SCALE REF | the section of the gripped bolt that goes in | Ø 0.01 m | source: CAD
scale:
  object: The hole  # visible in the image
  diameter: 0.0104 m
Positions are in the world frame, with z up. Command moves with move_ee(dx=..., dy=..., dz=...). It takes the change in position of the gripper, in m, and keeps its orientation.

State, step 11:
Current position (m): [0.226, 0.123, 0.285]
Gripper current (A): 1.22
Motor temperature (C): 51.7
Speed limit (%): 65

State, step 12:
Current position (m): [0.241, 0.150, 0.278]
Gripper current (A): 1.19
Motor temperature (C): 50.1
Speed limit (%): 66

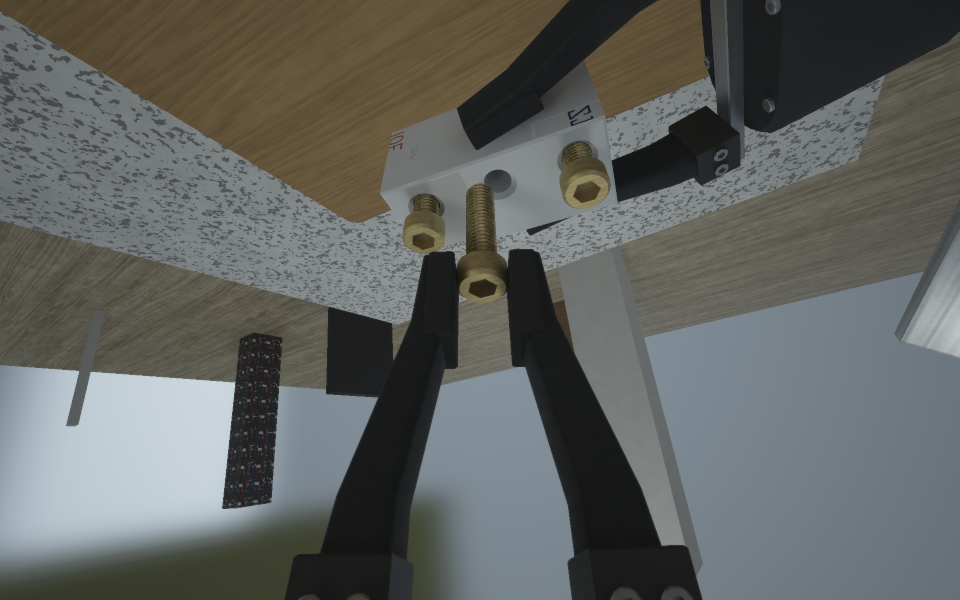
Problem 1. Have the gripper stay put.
move_ee(dx=0.000, dy=0.000, dz=0.000)

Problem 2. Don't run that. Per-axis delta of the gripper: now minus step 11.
[0.015, 0.027, -0.007]
